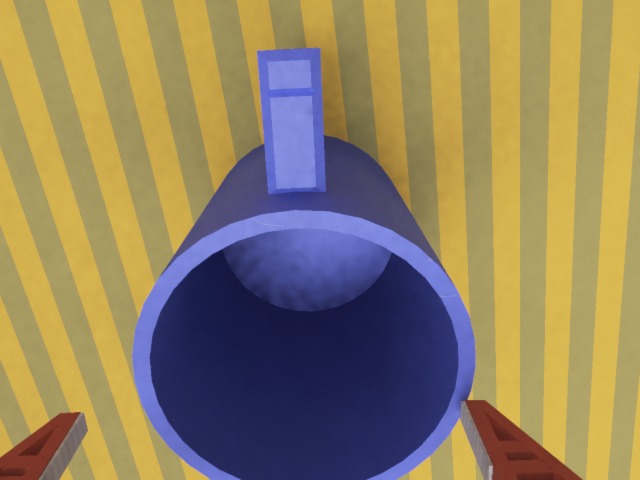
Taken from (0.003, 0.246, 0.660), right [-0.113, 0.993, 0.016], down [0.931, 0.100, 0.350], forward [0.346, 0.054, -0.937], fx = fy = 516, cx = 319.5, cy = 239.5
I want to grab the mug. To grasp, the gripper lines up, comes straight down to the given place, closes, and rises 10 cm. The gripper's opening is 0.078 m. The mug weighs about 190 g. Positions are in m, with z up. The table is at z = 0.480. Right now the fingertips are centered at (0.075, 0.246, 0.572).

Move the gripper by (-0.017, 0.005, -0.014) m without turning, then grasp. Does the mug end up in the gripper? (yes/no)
yes
